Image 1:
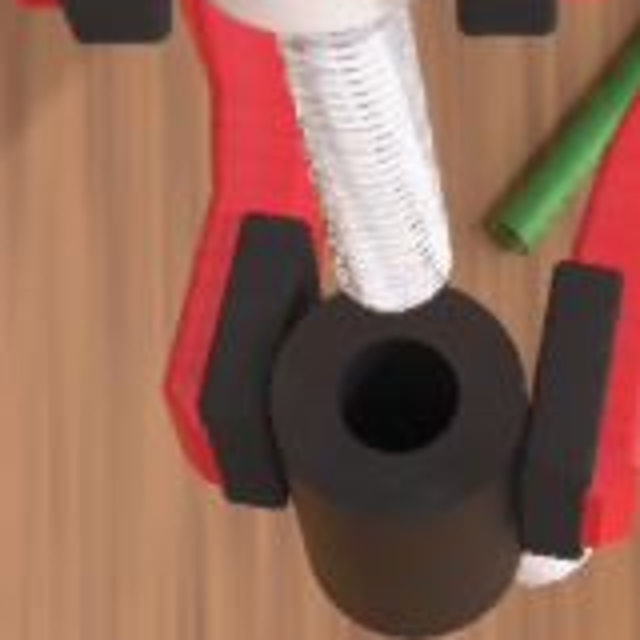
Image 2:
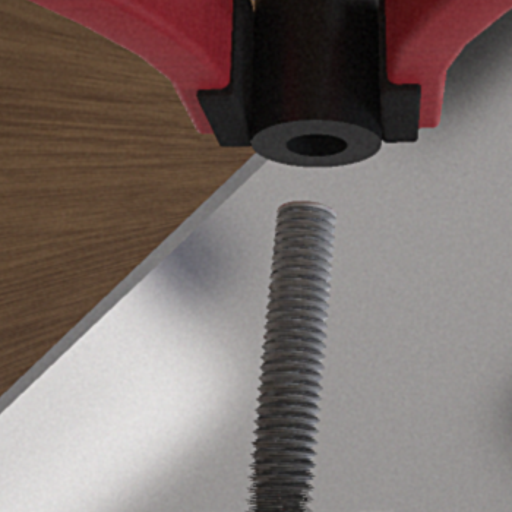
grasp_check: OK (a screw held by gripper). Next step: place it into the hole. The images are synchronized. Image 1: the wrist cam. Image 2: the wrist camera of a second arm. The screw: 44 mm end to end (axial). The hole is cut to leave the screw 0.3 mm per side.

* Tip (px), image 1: (393, 261)
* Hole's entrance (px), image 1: (398, 395)
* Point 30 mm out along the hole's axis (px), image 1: (375, 216)
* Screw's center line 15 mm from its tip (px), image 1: (368, 143)
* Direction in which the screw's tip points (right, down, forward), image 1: [0.10, 0.54, 0.84]
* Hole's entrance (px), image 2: (316, 145)
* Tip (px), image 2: (307, 211)
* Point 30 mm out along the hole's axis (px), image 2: (316, 361)
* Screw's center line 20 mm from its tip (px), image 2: (292, 363)
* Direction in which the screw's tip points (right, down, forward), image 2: [0.06, -0.93, 0.37]
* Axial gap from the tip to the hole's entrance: 11.2 mm
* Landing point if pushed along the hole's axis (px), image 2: (307, 131)
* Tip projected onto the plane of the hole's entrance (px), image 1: (400, 324)
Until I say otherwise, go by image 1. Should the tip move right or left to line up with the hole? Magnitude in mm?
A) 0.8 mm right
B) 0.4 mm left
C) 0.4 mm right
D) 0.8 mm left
D
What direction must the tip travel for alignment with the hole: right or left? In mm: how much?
0.8 mm left
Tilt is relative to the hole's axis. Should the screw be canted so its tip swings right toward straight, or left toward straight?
Left
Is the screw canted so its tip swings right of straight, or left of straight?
Right
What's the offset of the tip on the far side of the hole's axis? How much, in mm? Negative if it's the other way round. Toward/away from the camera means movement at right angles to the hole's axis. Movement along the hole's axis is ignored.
+5.3
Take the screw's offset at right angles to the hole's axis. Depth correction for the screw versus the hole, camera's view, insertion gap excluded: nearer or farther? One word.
nearer
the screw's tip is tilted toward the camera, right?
yes
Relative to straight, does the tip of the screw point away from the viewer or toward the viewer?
toward
